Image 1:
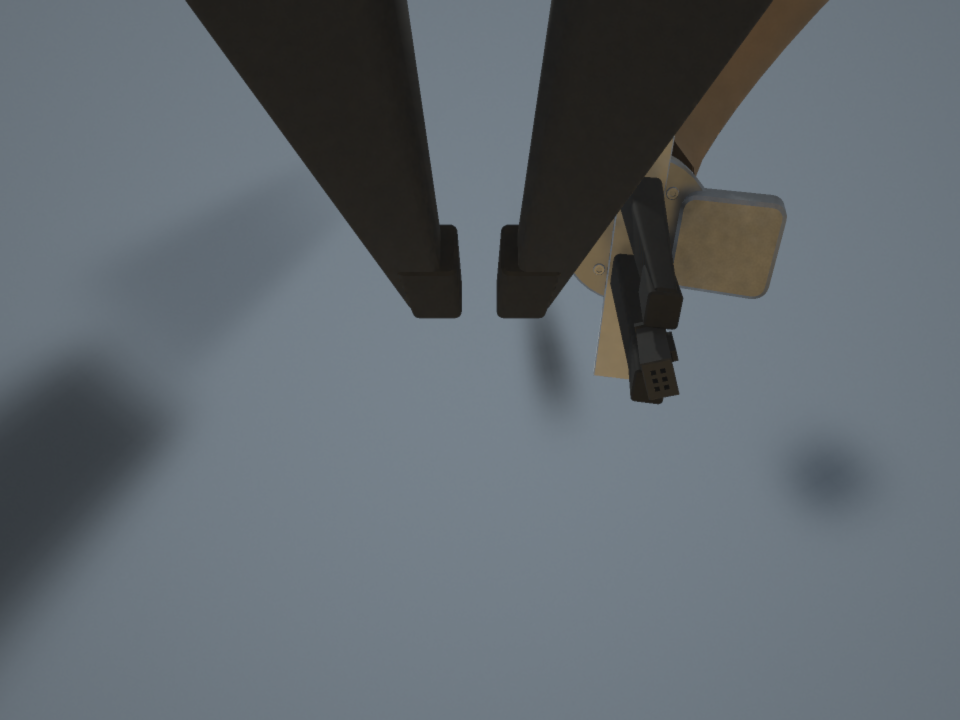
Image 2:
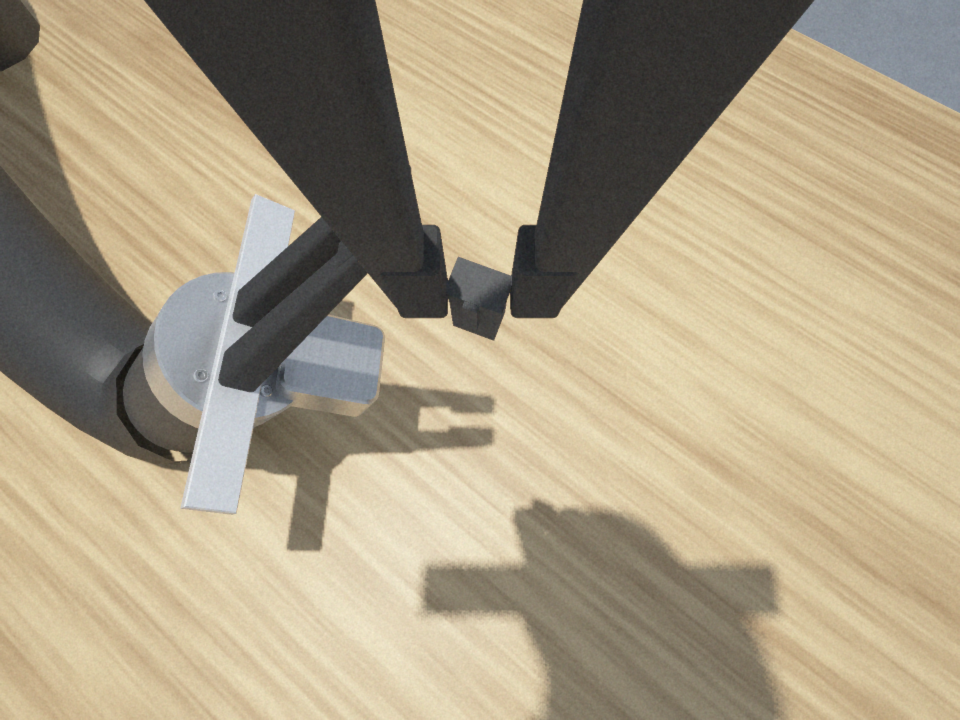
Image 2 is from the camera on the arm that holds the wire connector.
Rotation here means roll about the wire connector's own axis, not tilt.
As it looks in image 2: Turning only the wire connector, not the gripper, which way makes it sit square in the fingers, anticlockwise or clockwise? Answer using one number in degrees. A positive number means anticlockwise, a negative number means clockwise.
20.9

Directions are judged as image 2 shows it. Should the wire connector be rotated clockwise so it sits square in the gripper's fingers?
No
